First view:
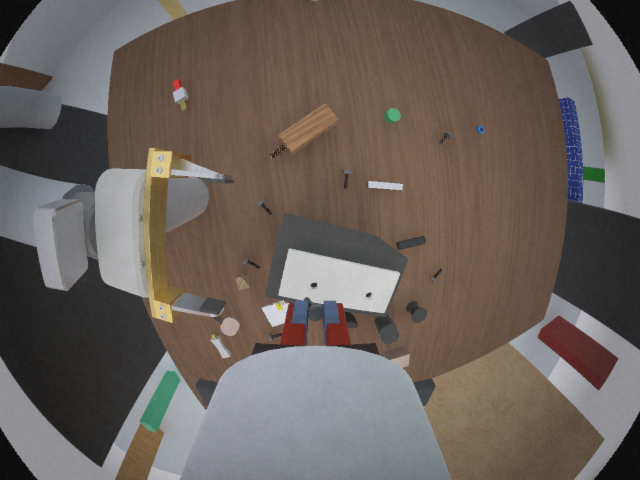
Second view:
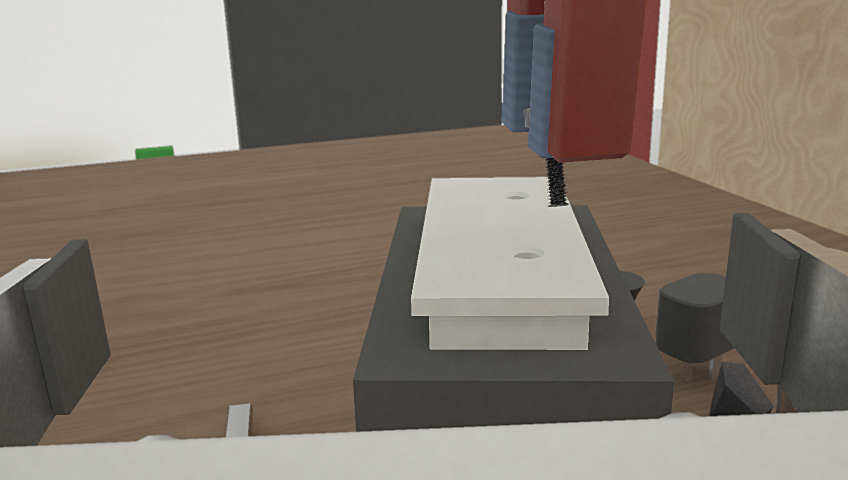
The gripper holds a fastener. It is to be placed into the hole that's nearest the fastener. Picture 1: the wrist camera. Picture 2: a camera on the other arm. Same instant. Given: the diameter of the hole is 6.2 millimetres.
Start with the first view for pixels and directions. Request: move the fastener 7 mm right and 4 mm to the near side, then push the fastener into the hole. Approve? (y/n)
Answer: No. Swing the fastener's rear end 16 degrees left, pivoting on its tip. Then make that move, and push it straight in.
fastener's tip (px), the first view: [306, 299]
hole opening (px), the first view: [314, 286]
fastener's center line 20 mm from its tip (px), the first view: [315, 312]
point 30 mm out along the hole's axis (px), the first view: [317, 305]
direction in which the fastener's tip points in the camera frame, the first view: [-0.35, -0.23, 0.91]
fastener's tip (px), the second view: [558, 206]
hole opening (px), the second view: [526, 252]
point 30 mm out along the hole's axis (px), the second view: [529, 128]
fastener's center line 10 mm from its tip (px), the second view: [554, 162]
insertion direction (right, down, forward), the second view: [0.03, 0.94, 0.33]
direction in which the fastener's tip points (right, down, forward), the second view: [0.09, 0.99, 0.07]
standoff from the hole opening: 13 mm
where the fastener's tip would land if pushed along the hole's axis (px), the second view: [556, 261]
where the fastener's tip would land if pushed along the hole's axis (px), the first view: [305, 291]
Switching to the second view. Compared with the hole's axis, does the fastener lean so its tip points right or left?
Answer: right
